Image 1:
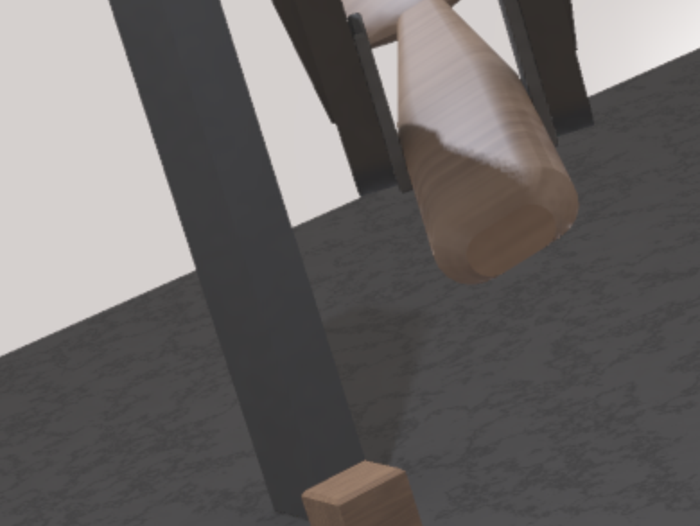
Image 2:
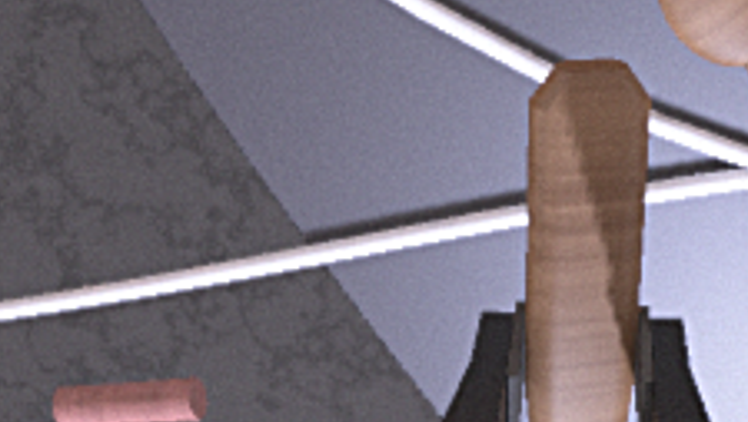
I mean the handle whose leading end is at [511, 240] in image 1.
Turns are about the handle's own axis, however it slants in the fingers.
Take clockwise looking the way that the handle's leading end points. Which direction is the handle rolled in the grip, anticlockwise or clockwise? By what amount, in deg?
Clockwise, 16°

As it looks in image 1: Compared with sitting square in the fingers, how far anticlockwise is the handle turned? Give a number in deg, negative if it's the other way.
+16

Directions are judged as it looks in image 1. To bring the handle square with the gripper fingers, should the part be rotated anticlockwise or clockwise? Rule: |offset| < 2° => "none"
Clockwise
